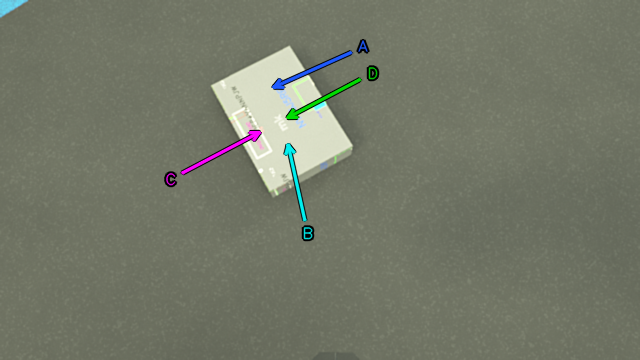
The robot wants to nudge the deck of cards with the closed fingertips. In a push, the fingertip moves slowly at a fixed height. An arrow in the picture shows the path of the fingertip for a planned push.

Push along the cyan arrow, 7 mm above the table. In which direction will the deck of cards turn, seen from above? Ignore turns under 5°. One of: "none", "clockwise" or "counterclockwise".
none
